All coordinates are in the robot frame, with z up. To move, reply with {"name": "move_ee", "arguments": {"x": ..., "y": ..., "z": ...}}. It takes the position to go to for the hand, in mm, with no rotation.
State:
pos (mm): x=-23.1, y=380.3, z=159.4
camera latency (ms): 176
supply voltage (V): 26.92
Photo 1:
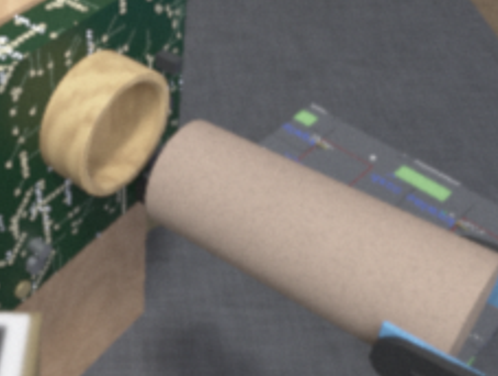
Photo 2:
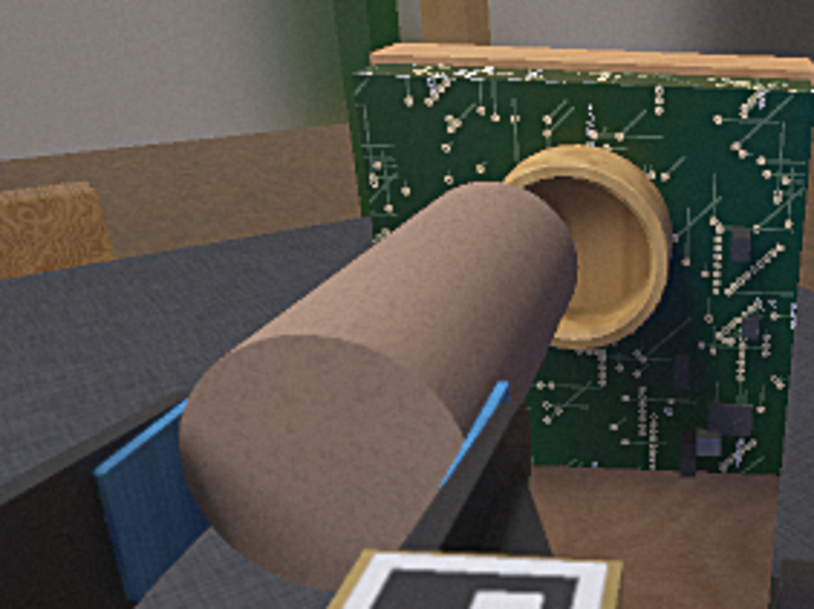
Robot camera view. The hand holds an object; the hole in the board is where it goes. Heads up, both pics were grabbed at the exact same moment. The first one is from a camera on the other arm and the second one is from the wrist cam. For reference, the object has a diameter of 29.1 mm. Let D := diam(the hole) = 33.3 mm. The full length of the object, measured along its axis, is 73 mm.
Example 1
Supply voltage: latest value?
26.92 V
